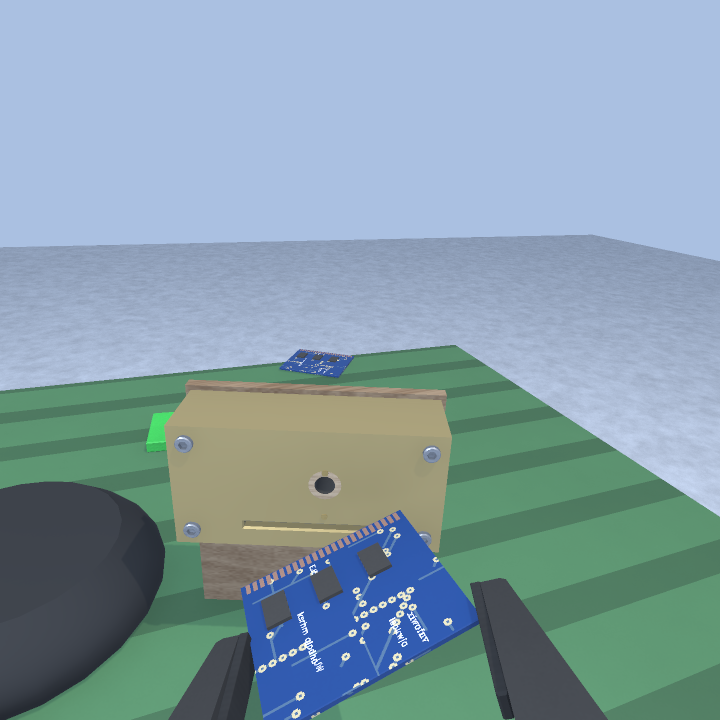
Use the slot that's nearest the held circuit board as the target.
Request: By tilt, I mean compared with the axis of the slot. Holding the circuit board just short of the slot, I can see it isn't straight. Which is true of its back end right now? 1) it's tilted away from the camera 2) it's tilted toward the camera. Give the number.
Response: 2

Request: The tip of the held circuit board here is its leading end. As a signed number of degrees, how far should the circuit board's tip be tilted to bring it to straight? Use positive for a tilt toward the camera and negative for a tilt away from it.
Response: +8.8°

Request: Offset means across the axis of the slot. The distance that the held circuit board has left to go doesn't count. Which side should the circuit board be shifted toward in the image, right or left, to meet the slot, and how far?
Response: Left, 0.6 mm

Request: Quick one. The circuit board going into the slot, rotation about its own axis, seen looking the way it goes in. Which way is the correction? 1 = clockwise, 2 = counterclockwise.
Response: 1

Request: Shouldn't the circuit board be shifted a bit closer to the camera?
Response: No

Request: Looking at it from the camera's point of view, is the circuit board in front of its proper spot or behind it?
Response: front

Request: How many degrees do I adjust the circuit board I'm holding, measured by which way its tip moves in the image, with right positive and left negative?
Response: 18.5°

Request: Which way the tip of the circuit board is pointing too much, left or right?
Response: It points too much to the left.
